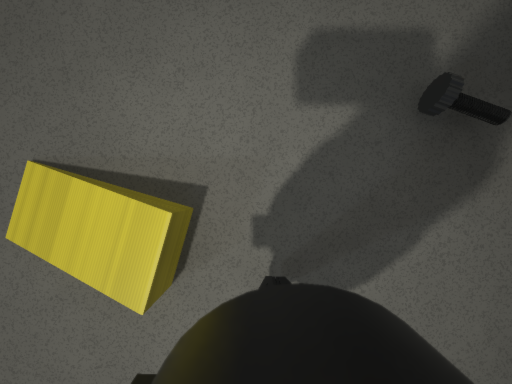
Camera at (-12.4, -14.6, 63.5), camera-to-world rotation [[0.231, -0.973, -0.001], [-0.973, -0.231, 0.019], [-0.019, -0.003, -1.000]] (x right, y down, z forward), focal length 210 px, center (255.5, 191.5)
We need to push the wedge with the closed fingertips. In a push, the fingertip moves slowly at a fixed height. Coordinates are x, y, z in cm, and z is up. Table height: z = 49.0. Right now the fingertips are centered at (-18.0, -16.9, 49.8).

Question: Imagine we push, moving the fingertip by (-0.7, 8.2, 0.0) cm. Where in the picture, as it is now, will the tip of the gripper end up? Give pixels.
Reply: (152, 264)

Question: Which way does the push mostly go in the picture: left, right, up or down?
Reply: left

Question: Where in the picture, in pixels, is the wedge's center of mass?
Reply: (111, 232)

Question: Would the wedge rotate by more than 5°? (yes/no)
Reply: yes

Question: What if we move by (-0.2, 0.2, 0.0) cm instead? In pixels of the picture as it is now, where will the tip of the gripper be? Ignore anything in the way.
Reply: (271, 286)
